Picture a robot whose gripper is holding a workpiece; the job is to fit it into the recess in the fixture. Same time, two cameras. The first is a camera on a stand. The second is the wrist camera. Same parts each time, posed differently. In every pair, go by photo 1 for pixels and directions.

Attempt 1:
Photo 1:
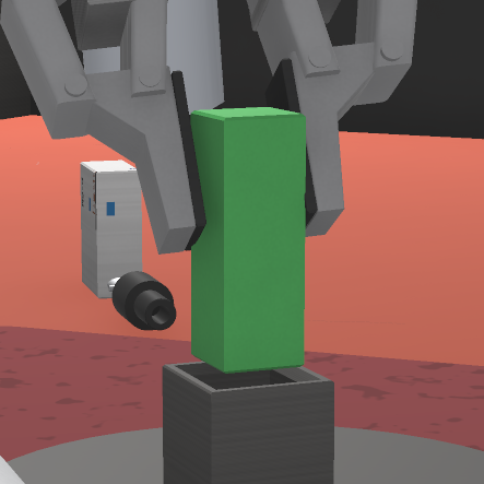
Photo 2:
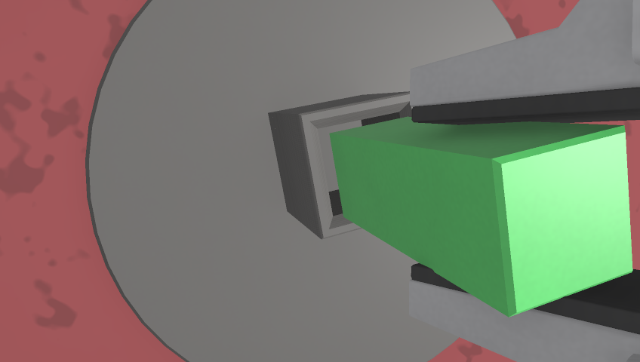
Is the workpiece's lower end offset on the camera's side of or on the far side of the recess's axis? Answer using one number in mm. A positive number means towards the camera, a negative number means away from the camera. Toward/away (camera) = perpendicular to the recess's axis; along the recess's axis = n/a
0.0
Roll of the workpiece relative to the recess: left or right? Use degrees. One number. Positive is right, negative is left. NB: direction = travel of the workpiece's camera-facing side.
0.0
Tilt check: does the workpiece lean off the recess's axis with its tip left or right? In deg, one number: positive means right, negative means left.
-0.2
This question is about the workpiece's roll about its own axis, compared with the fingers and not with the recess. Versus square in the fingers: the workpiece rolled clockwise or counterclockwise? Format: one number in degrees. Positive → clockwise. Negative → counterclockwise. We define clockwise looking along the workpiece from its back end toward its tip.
-11.7

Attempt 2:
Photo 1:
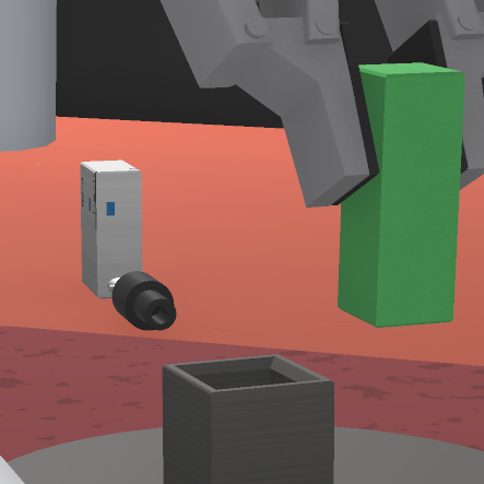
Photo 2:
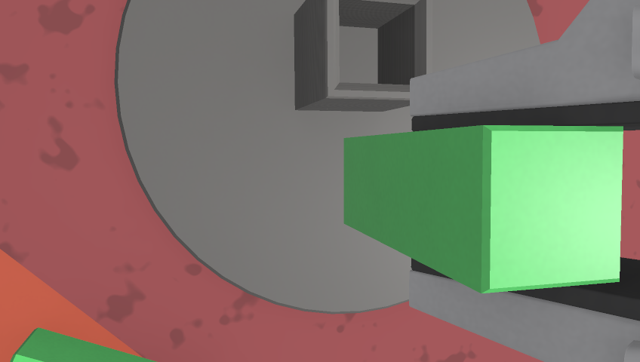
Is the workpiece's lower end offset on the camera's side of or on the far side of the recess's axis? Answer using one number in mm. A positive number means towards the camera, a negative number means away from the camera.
-9.9
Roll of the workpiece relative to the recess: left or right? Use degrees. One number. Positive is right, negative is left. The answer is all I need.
-0.1
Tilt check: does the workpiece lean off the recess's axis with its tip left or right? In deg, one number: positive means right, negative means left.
-1.5
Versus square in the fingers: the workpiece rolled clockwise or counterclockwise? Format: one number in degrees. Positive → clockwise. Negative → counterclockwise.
0.0

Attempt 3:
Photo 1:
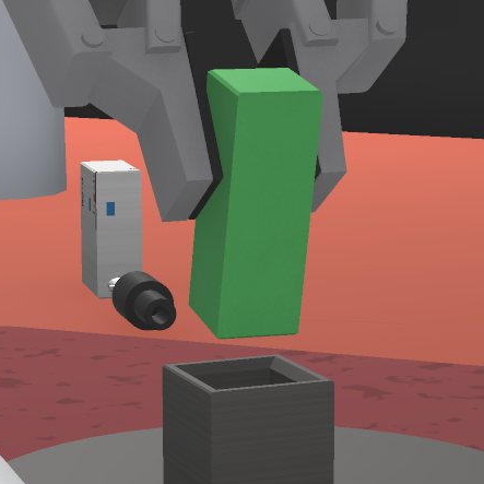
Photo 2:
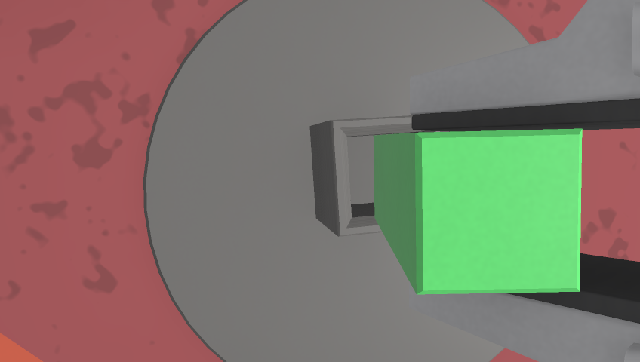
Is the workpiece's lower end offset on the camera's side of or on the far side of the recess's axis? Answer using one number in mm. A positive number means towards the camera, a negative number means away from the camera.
-1.6
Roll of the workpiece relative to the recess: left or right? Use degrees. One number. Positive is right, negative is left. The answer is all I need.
-2.4
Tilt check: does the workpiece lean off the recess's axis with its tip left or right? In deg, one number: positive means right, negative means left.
-5.0
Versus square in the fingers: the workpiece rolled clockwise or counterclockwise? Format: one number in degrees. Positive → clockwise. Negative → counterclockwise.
-1.1
